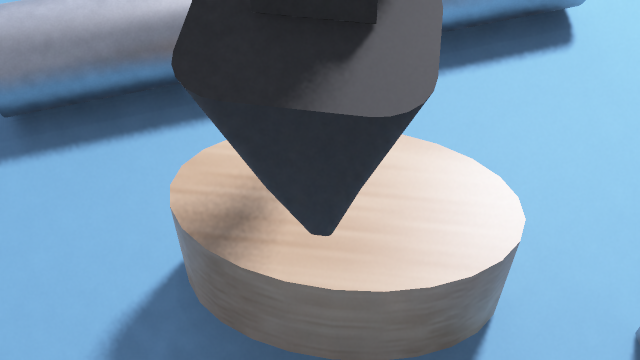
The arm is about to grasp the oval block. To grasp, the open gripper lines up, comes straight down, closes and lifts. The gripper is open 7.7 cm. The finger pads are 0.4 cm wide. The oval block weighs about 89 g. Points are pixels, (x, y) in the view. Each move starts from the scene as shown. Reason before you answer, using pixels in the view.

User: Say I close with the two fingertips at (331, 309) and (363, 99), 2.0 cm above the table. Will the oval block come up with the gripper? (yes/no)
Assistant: Way in: a finger hits the oval block at (323, 276).
Answer: no

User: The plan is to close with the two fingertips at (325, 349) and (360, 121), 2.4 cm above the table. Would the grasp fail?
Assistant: Way in: clear.
The fingers overlap it by 1.4 cm from their tips.
Width at the pads: 5.2 cm
Once gripped, the pads press on it head-on.
Weight: about 89 g
Center of mass: (343, 242), 0.1 cm horizontally from the middle of where it's gripped
The pads can hold that.
Answer: No.
